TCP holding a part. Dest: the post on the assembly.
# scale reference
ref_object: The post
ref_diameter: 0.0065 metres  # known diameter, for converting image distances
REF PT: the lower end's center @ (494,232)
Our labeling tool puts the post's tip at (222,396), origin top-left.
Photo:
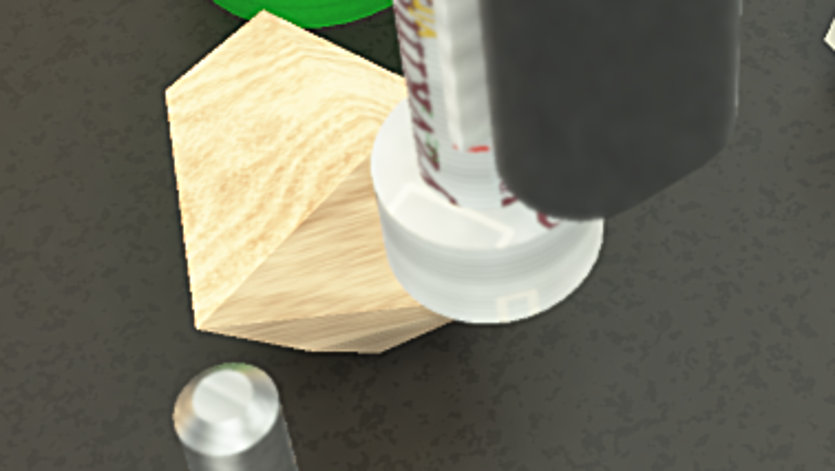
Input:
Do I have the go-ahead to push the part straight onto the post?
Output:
Not yet. Move the part 0.0189 m left and 0.0075 m to the near side. Then slide it straight on.
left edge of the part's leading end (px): (386,256)
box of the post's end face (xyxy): [192, 370, 252, 422]
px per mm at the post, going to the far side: 13.8
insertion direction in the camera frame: [0.00, 0.71, 0.70]
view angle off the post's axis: 33°
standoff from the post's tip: 0.0001 m
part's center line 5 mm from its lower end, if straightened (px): (489,186)
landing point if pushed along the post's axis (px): (494,233)
